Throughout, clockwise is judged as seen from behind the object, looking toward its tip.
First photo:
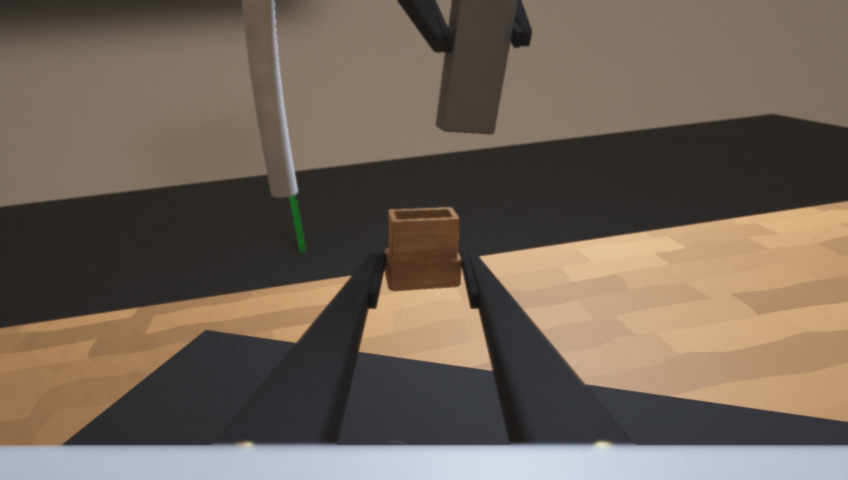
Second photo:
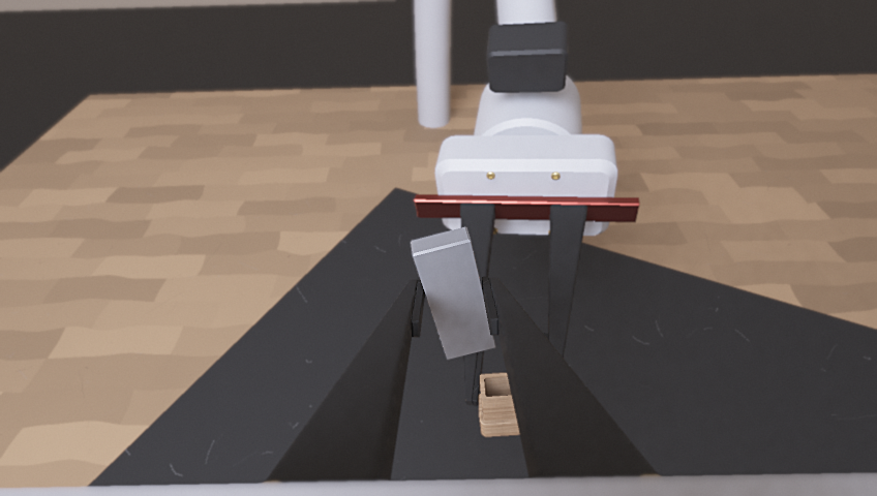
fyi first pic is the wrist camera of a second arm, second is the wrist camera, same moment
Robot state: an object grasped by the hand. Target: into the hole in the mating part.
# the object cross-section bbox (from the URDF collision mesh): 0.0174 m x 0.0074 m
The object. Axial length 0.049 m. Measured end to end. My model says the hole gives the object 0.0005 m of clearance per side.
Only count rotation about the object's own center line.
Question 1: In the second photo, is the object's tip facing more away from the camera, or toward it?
away

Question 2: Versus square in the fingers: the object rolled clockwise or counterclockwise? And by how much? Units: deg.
counterclockwise, 8°

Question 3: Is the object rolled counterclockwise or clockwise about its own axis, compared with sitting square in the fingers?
counterclockwise
